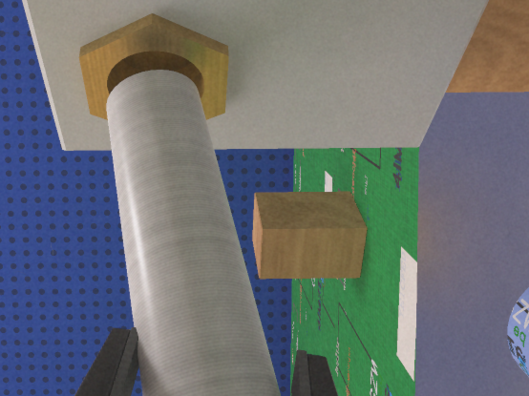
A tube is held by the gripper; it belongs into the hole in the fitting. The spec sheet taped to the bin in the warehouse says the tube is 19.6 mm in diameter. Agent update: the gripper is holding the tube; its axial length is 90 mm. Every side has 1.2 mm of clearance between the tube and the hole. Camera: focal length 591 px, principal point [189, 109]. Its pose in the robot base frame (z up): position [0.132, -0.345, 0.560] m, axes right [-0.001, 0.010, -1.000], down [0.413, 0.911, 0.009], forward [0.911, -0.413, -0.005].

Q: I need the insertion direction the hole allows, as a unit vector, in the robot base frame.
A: [0.29, -0.96, 0.00]
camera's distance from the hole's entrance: 13.3 cm
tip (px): [153, 103]
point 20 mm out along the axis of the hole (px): [153, 158]

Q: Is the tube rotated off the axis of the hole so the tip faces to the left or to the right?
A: left

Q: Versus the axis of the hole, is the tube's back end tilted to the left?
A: no
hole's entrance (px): [155, 86]
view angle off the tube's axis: 48.2°
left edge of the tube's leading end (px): [106, 107]

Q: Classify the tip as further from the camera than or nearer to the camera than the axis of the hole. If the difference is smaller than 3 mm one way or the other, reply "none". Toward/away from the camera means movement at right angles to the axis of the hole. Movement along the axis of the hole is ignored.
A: nearer

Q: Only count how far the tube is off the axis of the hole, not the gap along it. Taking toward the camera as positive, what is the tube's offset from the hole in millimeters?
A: 4.1 mm
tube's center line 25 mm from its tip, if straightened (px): [149, 205]
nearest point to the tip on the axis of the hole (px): [154, 116]

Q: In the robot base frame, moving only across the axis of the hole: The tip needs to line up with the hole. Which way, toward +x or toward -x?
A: +x

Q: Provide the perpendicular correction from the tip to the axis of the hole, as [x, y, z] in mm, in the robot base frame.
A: [3.9, 1.2, -0.1]
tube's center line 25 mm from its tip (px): [173, 203]

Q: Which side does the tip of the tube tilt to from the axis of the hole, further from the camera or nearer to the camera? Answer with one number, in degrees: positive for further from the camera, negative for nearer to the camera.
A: +0.8

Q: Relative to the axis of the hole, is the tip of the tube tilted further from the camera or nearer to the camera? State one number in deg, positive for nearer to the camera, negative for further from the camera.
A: -0.8
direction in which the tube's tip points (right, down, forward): [-0.19, -0.74, 0.65]
